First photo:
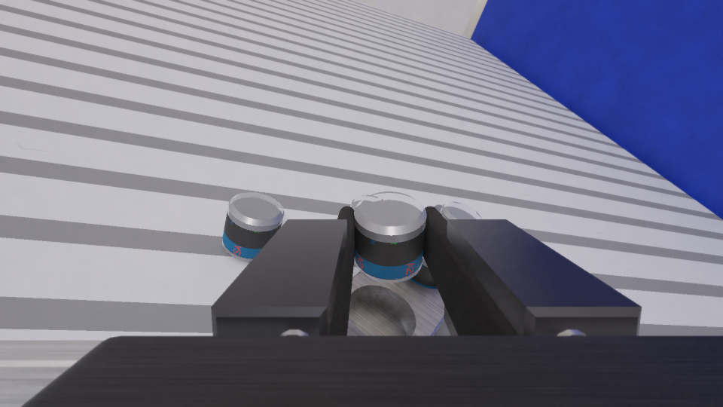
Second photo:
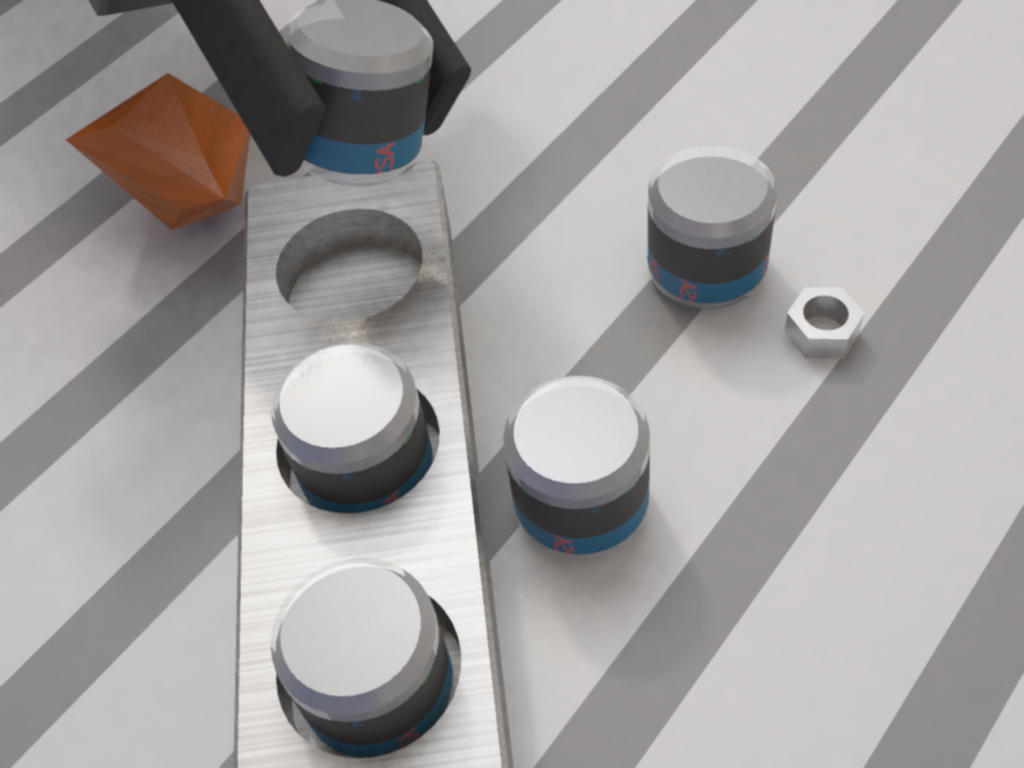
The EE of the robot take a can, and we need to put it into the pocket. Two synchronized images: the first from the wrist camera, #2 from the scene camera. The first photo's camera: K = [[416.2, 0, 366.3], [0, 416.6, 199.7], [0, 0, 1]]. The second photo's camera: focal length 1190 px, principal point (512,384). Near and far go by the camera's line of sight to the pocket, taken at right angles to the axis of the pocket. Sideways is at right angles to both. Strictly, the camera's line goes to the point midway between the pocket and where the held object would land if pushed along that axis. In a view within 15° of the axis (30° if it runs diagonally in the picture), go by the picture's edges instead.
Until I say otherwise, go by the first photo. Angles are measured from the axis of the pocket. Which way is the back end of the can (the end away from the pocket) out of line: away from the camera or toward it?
Toward it
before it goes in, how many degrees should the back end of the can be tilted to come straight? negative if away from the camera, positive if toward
-7°
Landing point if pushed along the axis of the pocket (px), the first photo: (366,308)
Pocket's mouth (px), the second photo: (349,263)
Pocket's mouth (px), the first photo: (382,312)
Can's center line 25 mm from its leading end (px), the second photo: (360,27)
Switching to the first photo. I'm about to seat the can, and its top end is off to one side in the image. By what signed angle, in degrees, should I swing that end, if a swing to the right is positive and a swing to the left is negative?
17°
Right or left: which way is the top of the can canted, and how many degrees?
Left, 17 degrees
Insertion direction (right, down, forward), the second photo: [0.09, 0.57, 0.81]
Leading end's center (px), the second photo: (351,153)
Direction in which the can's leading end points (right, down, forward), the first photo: [0.00, 0.83, 0.56]
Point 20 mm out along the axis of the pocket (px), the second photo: (327,192)
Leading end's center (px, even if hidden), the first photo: (388,263)
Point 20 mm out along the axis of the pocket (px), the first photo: (399,278)
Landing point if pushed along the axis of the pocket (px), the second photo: (376,246)
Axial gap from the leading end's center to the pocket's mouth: 25.6 mm
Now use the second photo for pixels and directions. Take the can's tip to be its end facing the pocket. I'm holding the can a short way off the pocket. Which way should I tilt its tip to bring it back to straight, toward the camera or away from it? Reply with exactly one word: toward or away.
away
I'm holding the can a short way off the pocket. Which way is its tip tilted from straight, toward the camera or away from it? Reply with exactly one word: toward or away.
toward
